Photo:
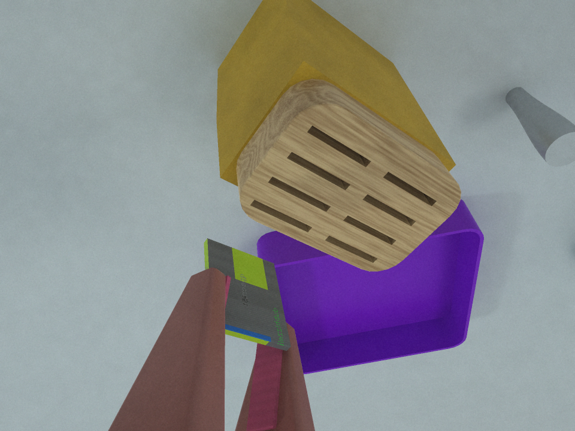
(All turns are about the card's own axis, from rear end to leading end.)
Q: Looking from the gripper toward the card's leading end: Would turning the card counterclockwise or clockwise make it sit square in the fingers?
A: clockwise
